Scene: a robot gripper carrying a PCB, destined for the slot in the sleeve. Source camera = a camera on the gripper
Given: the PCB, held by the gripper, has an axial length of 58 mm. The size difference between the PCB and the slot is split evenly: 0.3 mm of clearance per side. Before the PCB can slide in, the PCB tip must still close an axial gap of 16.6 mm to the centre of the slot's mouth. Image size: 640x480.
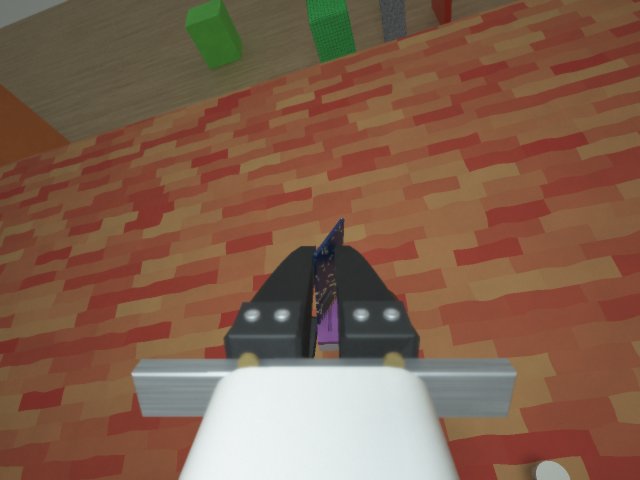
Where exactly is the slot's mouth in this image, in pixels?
(329, 309)

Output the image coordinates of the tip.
(330, 306)

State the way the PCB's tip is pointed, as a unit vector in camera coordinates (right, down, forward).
[0.03, 0.67, 0.74]

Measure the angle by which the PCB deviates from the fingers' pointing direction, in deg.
62.5

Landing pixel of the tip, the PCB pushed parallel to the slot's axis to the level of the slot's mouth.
(330, 316)

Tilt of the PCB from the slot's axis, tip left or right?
left

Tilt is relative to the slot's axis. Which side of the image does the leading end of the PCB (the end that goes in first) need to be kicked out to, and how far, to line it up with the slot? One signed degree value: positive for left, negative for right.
-2.3°

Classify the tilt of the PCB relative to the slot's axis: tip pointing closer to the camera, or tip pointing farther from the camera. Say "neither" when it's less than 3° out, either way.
closer

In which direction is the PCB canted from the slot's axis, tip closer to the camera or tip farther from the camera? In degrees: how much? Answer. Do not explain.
12.1° closer

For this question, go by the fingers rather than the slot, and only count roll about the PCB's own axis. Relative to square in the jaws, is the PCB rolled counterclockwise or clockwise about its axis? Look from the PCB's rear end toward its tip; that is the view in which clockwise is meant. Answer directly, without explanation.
clockwise

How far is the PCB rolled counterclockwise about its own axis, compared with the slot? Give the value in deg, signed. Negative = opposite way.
-29.8

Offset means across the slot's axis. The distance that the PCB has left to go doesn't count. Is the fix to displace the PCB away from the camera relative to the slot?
Yes

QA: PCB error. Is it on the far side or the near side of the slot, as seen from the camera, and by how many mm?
Near side, 4 mm

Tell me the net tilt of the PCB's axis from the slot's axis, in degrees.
12.4
